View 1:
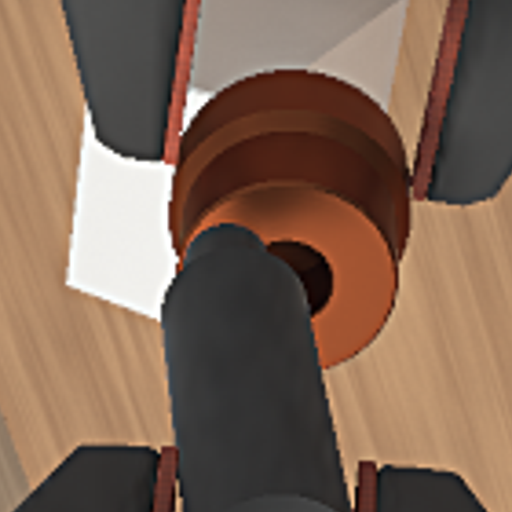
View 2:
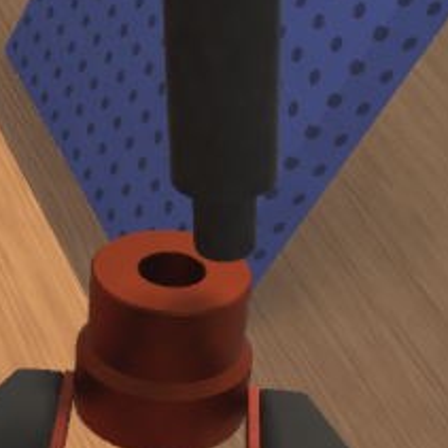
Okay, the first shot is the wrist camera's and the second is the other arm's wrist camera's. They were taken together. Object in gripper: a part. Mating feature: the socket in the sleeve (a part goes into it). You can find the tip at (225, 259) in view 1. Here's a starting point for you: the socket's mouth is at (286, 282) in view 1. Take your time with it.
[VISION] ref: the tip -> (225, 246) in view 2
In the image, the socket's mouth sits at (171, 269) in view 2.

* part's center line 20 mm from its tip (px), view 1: (243, 369)
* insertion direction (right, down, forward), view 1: [0.07, -0.58, 0.81]
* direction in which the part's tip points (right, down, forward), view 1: [-0.05, -0.57, 0.82]
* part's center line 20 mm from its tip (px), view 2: (223, 100)
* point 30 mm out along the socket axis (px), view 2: (191, 54)
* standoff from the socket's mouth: 7.4 mm
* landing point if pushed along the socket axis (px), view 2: (219, 295)
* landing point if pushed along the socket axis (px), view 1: (228, 222)
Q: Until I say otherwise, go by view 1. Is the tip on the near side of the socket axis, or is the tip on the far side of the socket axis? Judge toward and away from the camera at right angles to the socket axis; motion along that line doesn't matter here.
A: near side
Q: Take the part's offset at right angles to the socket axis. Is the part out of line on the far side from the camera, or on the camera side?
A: On the camera side, 6.2 mm.
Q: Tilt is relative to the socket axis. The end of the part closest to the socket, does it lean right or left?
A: It leans left.
